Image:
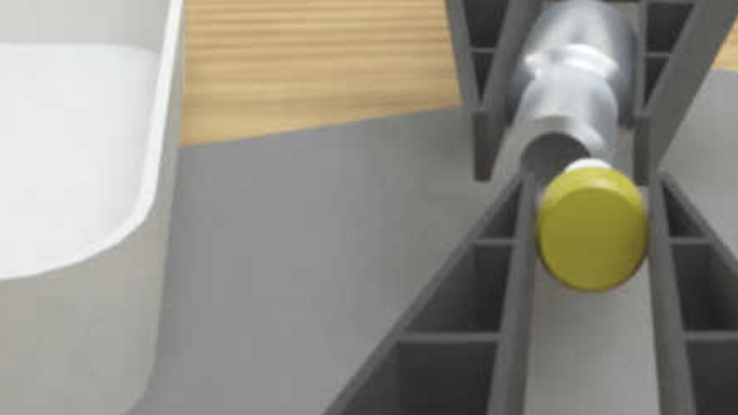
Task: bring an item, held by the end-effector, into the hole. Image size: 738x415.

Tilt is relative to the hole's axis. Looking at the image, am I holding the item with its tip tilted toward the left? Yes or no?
Yes
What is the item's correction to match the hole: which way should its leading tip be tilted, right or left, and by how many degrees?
Right, 3 degrees
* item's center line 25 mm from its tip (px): (592, 229)
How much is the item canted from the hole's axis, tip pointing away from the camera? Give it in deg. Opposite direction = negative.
10
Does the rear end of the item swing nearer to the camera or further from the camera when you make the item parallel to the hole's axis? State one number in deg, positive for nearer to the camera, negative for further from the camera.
-10
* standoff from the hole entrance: 5.2 mm
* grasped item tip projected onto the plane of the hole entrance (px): (590, 178)
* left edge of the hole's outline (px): (519, 160)
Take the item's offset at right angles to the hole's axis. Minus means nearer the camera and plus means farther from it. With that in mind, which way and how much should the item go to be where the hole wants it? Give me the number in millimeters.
-0.8 mm
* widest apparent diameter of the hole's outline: 75 px
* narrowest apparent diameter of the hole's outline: 70 px
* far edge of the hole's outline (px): (549, 202)
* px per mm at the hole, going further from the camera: 5.3
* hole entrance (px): (556, 167)
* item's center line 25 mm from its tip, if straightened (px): (579, 254)
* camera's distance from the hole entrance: 21.3 cm
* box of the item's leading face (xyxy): [558, 159, 620, 220]
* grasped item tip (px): (589, 190)
